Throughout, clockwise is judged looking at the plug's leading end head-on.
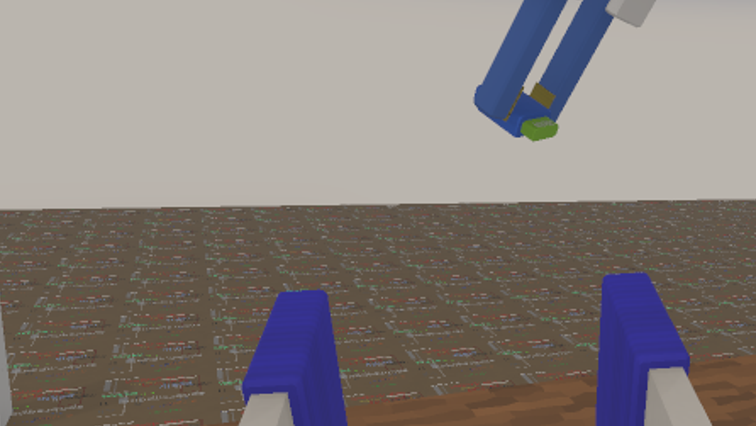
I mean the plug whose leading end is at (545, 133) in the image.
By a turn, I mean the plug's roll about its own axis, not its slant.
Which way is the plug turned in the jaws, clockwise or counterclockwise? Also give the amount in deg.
Counterclockwise, 17°
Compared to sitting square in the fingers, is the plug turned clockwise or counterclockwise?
Counterclockwise
